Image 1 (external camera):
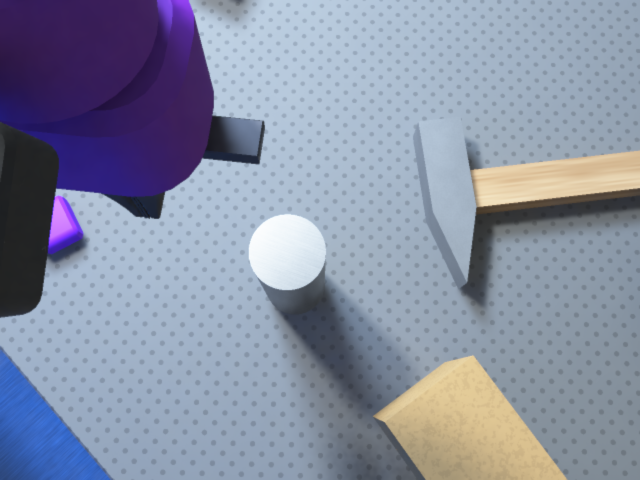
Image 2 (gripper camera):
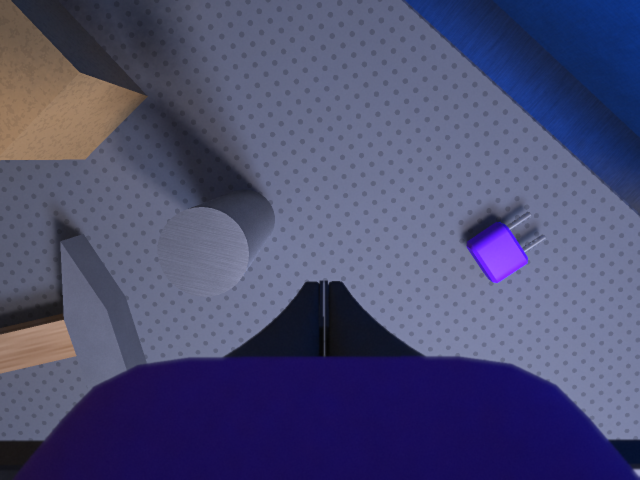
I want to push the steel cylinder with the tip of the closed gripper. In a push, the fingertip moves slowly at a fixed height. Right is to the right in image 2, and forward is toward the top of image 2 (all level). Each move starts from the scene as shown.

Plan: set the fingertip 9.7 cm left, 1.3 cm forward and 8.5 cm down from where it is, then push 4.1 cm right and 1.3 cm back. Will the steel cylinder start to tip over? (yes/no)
yes

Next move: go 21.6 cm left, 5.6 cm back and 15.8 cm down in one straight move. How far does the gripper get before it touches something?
All the way
